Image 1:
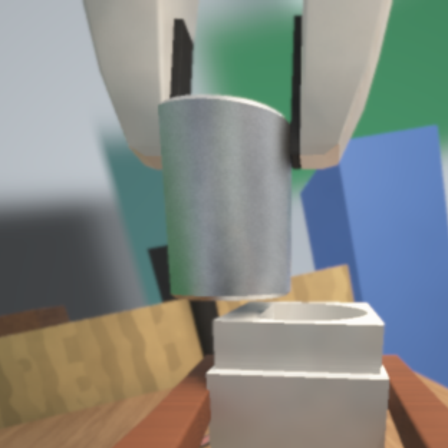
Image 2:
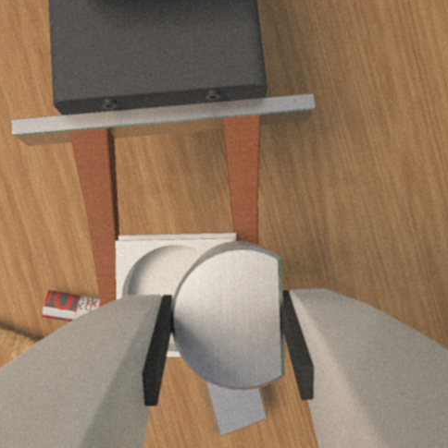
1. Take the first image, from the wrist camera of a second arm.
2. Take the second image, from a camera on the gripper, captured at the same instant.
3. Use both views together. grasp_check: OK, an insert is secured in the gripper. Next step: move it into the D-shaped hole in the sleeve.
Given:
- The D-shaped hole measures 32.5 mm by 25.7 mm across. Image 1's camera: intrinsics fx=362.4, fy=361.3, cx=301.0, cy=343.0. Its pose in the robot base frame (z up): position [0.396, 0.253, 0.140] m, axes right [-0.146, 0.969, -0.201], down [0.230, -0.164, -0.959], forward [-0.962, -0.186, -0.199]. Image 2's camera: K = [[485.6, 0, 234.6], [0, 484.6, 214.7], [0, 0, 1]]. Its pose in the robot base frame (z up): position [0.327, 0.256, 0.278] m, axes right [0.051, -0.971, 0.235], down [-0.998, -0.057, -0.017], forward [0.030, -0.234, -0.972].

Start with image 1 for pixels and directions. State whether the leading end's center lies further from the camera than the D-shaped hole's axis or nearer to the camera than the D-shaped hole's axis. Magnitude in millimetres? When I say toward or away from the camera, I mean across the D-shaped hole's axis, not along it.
1.9 mm further
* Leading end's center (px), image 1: (228,293)
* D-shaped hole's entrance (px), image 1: (303,310)
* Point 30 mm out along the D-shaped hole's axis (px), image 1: (304,183)
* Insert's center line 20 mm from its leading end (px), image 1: (224,209)
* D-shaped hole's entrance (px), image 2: (175,298)
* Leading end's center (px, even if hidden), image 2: (237,294)
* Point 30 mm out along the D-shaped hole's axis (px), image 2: (162,316)
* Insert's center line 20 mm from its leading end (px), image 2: (239,304)
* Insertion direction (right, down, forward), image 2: [-0.02, 0.02, 1.00]
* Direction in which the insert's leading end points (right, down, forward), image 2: [-0.02, 0.02, 1.00]
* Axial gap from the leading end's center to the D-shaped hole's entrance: 4.1 mm
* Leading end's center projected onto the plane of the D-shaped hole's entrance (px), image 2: (237,292)
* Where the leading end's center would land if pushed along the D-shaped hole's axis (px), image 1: (228,309)
